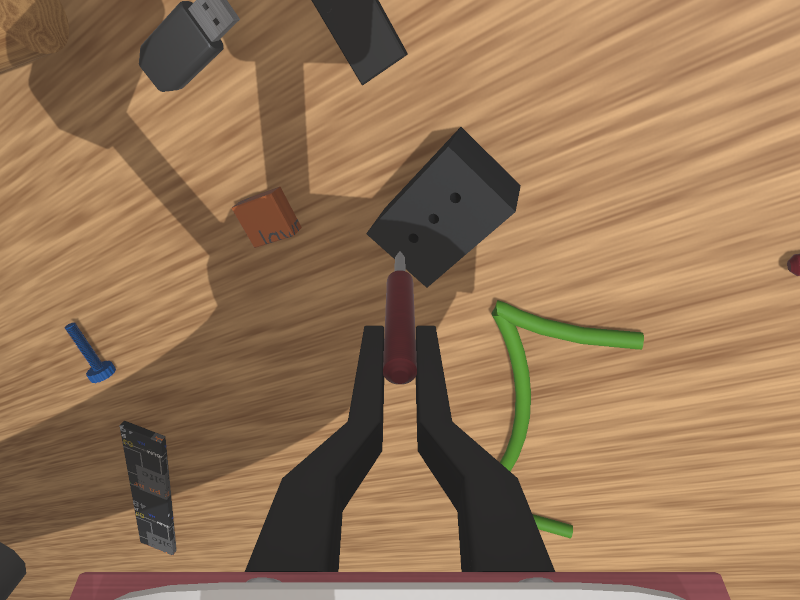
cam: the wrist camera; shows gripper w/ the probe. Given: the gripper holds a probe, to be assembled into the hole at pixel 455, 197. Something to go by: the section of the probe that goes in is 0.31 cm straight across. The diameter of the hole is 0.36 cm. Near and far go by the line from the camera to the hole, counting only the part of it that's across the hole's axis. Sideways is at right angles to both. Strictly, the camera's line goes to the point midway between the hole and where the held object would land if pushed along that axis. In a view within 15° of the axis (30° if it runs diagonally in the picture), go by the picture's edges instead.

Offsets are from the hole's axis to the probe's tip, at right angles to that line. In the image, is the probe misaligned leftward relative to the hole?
Yes
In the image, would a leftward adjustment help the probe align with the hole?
No
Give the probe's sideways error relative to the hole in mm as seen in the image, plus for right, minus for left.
-7.6 mm
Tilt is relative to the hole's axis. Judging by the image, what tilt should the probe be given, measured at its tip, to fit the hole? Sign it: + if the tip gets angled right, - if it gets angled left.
13°
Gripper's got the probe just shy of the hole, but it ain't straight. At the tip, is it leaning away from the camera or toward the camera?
Away
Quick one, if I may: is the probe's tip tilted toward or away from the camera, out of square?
Away
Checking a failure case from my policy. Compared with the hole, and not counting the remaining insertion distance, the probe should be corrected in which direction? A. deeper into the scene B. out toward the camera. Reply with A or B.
B
